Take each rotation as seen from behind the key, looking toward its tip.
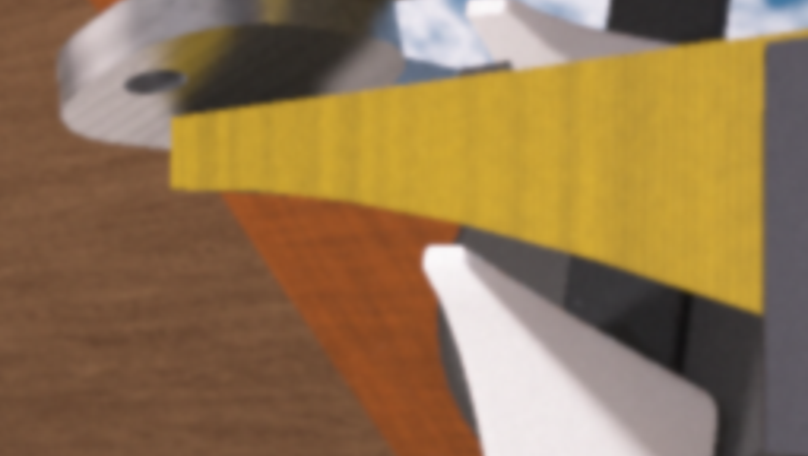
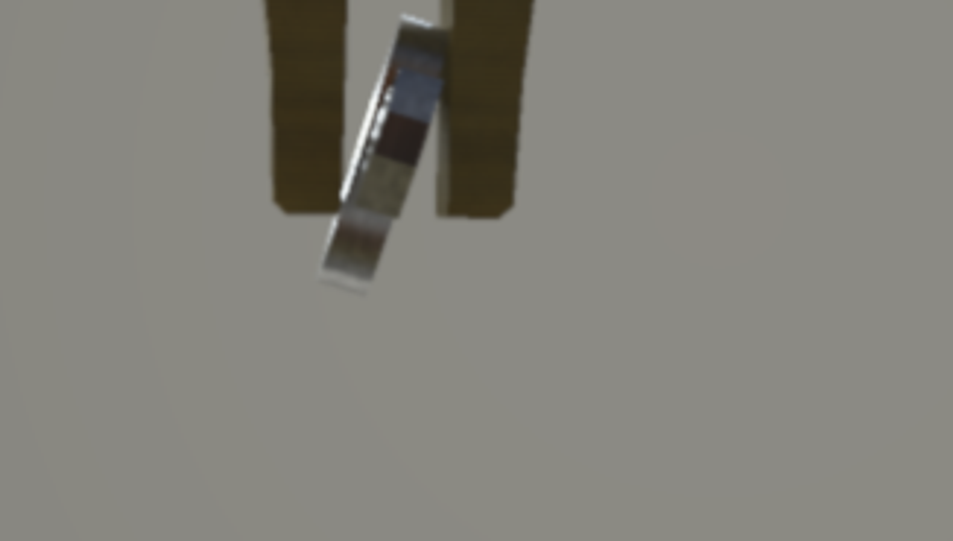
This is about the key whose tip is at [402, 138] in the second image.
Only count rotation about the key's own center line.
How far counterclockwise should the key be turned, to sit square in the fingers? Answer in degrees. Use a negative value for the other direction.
-16
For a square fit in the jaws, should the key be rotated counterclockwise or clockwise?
Clockwise
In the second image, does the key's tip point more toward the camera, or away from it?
Toward
